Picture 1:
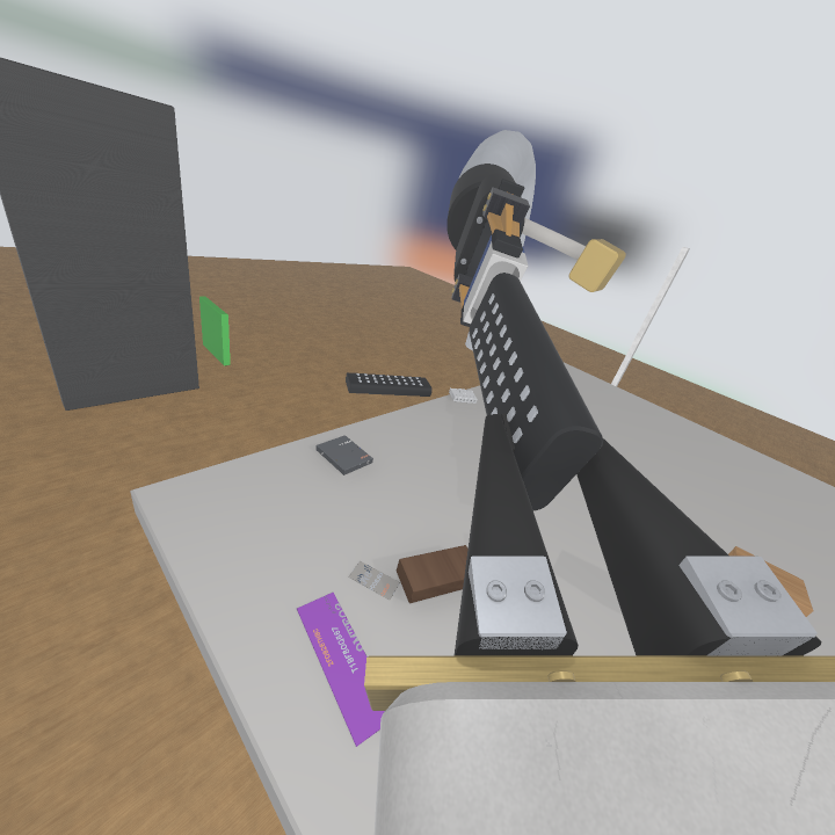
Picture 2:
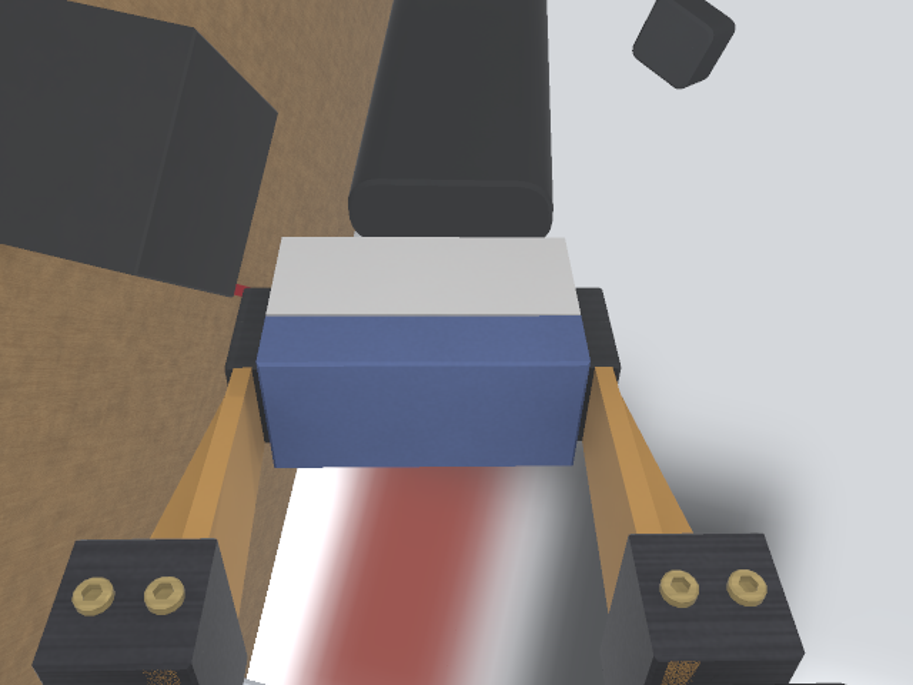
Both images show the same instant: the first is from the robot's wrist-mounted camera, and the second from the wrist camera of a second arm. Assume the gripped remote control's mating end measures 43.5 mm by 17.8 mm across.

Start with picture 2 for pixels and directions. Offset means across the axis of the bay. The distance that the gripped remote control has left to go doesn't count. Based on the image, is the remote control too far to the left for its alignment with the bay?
No

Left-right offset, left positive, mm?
-5.3 mm

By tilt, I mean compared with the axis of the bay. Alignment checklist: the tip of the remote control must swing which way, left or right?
right

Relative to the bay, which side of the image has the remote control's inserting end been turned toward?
Left

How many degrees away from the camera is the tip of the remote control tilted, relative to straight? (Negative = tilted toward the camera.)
5°

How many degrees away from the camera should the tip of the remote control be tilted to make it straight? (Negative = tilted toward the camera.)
-5°

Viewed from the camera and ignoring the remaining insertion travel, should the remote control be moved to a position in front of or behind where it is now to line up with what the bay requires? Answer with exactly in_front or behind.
in_front
